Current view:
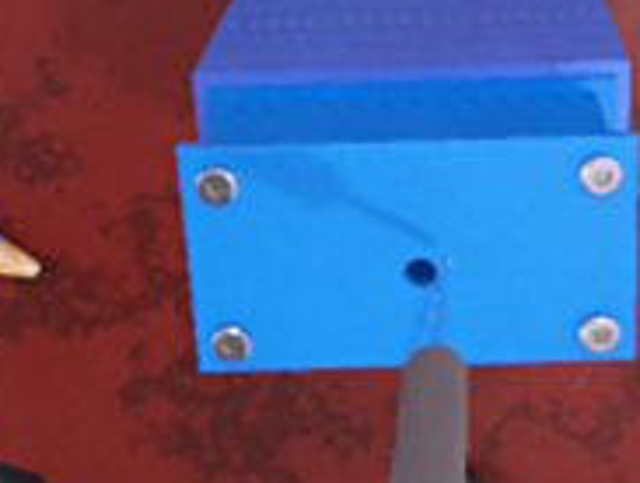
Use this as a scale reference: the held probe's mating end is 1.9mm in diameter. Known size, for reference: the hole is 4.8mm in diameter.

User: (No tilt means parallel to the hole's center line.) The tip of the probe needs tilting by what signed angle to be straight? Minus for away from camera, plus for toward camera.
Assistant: +5°
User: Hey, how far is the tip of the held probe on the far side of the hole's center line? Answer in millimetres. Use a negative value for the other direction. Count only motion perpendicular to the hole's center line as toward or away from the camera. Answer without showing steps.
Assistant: -5
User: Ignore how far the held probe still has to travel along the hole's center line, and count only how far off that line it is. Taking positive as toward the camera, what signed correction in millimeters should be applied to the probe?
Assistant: -5 mm
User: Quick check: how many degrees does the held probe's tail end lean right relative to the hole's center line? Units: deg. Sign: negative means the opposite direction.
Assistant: -2
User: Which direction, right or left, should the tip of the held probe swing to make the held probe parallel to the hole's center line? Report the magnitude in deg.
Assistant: 2° left
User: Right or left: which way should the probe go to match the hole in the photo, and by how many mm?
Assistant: Left, 4 mm
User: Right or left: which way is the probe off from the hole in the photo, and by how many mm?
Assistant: Right, 4 mm
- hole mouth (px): (420,273)
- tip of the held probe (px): (444,254)
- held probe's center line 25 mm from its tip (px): (438,332)
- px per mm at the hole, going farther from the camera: 5.9
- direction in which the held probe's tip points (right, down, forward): [0.02, -0.22, 0.97]
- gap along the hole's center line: 3 mm
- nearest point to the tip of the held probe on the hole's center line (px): (420,282)
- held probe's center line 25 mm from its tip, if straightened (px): (444,348)
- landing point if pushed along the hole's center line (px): (444,246)
